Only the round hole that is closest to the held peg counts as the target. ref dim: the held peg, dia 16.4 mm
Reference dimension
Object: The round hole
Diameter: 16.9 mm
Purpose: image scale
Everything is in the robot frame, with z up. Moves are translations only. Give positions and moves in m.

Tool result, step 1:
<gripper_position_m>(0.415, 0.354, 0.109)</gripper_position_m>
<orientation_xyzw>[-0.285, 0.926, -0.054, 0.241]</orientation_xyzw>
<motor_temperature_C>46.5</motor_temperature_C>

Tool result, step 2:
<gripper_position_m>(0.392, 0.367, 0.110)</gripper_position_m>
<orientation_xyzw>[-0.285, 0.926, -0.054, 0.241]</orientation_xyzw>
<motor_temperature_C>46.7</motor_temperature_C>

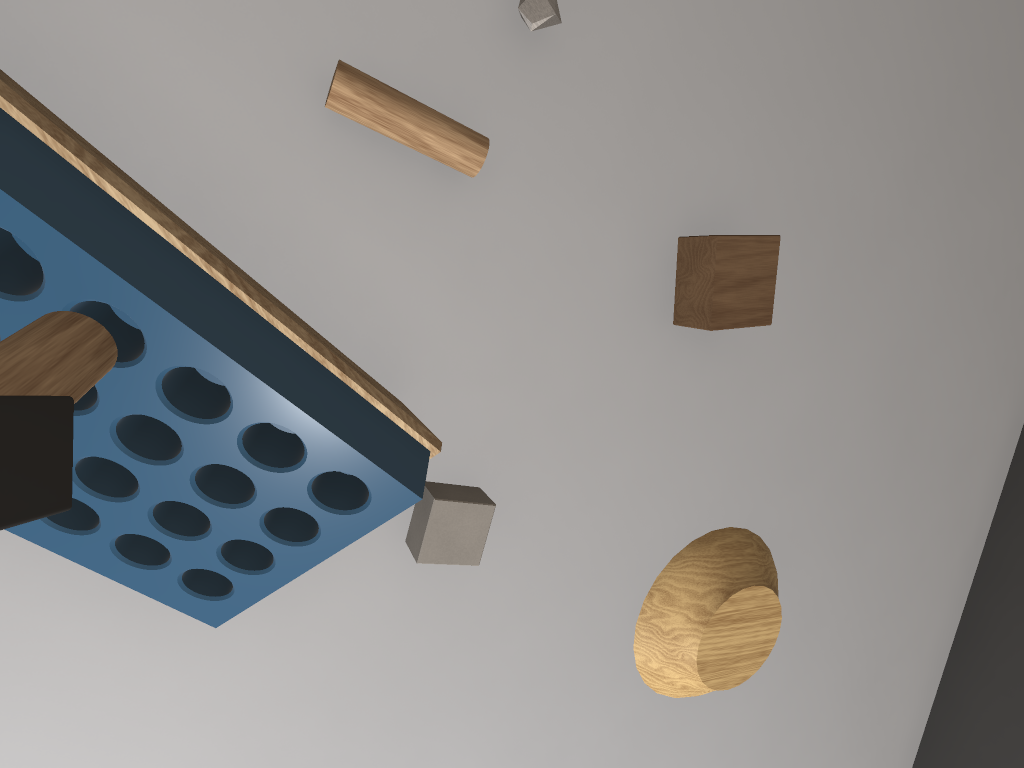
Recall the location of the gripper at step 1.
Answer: (0.415, 0.354, 0.109)
